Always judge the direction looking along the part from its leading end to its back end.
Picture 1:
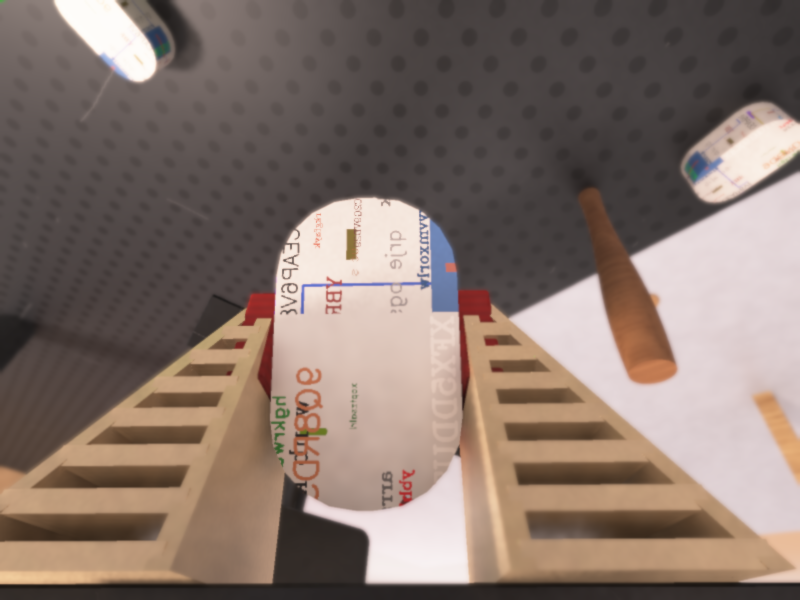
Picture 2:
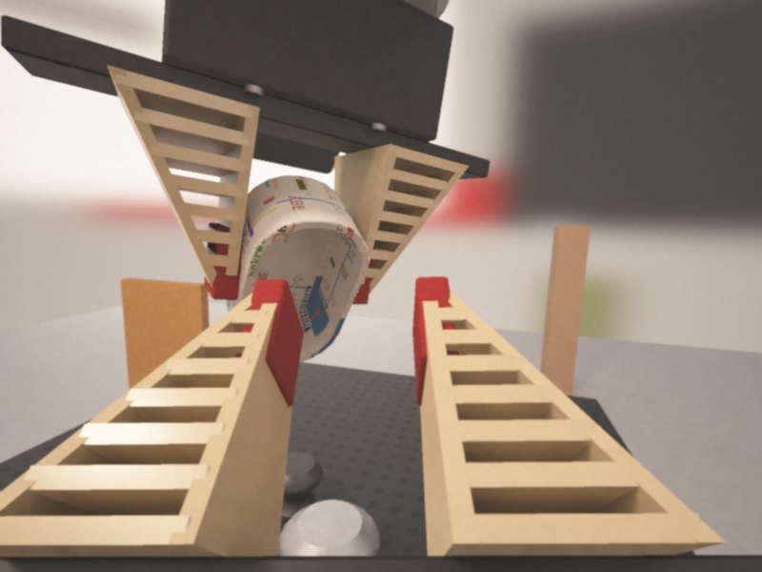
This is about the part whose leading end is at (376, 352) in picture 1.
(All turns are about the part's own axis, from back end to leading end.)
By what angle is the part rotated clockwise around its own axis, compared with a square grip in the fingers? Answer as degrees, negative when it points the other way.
0.0

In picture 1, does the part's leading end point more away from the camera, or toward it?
Away
